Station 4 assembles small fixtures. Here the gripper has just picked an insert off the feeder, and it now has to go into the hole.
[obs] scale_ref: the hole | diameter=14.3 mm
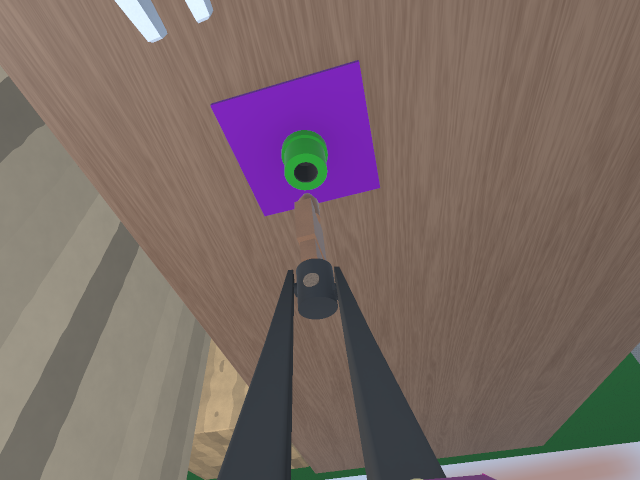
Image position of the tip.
(307, 197)
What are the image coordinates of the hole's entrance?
(305, 172)
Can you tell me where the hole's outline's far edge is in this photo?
(306, 181)
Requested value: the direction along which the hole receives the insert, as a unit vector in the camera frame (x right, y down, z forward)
[-0.07, -0.69, 0.72]
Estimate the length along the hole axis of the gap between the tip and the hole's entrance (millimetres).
12 mm
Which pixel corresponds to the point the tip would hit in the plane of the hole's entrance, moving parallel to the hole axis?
(306, 186)
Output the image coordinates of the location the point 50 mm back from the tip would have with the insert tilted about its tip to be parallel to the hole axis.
(310, 253)
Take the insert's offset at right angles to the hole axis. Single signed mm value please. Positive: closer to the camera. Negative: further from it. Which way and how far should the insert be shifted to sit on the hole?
11
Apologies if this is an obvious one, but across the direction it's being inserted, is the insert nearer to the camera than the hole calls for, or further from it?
further
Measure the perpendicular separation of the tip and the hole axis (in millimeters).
11 mm
